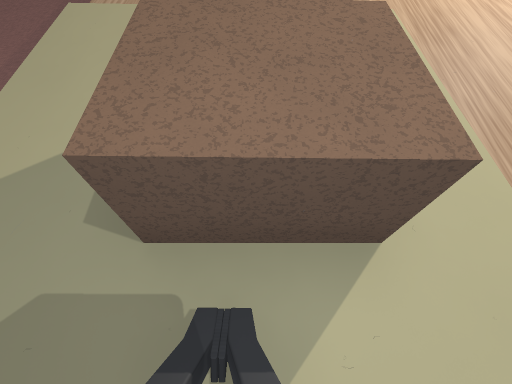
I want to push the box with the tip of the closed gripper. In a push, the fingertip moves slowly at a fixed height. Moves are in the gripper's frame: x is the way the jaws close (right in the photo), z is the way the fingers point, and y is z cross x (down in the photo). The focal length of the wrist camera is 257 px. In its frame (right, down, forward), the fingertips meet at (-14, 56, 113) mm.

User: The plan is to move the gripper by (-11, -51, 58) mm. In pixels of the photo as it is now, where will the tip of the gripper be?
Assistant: (215, 174)

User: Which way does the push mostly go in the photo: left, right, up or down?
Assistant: up

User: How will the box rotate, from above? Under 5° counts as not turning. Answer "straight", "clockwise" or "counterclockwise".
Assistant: clockwise

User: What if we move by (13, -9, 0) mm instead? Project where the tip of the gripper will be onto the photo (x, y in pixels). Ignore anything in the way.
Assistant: (253, 301)

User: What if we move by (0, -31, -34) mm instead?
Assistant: (211, 321)
